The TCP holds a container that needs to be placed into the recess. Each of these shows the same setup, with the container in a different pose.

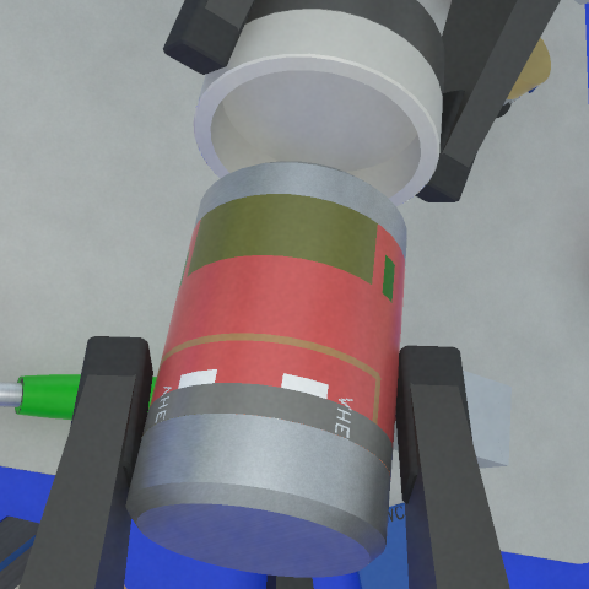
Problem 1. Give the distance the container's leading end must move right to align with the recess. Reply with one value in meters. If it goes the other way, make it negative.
0.000
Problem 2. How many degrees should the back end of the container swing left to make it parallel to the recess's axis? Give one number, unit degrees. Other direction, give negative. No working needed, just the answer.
0.7

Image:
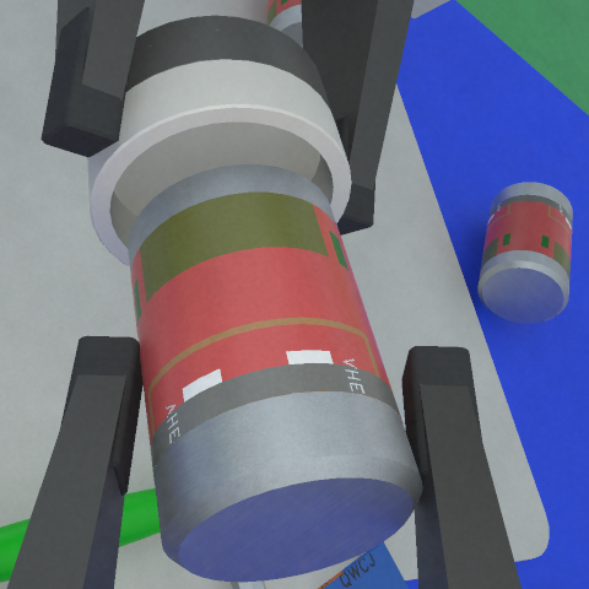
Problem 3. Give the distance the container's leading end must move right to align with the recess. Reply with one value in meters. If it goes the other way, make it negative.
0.000
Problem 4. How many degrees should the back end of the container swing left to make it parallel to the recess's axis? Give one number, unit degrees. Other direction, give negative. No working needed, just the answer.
1.6

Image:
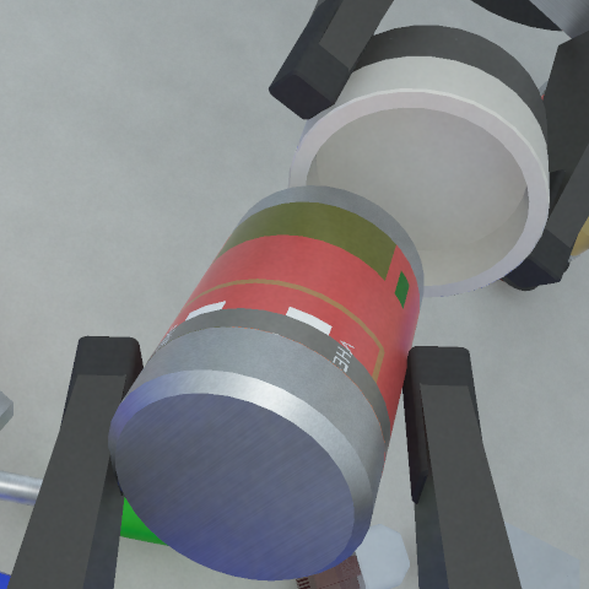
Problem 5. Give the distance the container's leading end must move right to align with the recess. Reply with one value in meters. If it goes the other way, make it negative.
0.013
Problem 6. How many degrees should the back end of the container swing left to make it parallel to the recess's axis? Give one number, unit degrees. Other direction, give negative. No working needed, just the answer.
-4.0

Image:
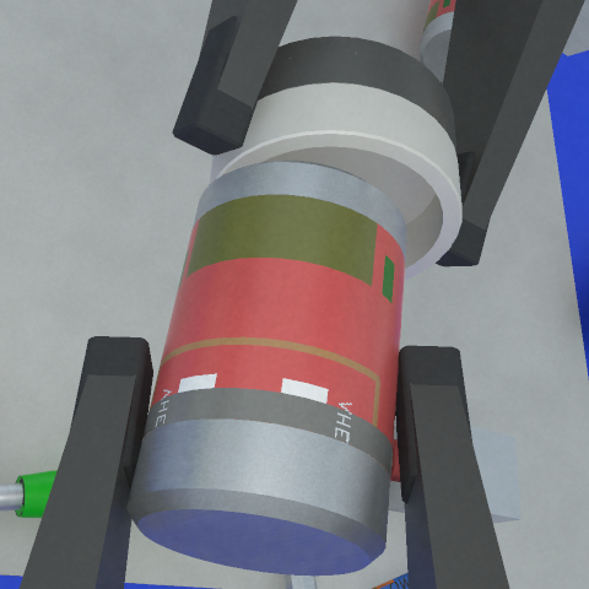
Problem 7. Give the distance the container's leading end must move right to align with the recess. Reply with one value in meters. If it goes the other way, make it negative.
0.005
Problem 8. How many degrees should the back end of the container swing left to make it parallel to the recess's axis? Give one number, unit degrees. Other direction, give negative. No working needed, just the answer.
-4.4

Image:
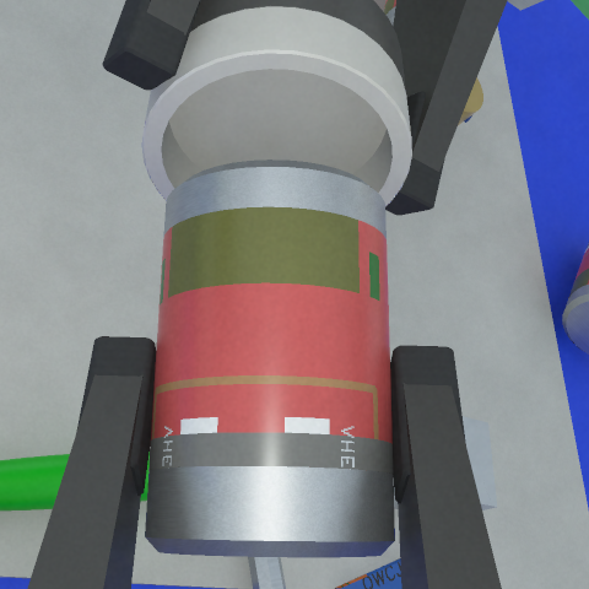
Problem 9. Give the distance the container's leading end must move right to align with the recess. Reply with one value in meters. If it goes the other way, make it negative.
0.000
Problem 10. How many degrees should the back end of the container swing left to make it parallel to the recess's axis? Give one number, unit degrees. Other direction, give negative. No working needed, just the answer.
0.9
